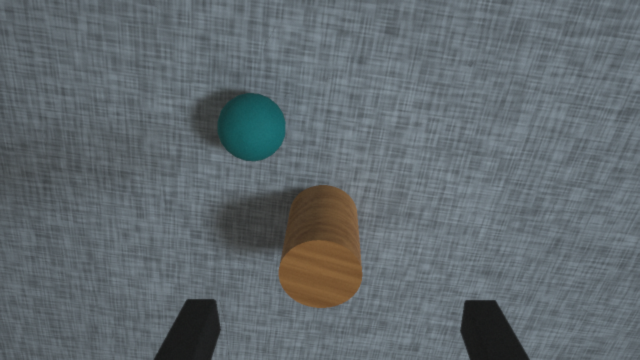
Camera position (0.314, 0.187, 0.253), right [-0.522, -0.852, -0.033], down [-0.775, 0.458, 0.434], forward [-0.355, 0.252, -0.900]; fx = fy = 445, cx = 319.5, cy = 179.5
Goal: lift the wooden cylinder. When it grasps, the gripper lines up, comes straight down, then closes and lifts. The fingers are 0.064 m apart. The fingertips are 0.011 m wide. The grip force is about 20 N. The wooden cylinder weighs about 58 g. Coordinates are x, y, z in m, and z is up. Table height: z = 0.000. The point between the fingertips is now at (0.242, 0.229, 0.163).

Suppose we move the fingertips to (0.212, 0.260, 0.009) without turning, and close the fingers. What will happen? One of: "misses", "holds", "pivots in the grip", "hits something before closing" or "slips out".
slips out

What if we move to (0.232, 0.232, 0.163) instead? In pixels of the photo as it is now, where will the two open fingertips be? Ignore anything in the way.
(231, 345) and (465, 347)

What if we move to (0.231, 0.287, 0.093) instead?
(167, 270) and (309, 270)
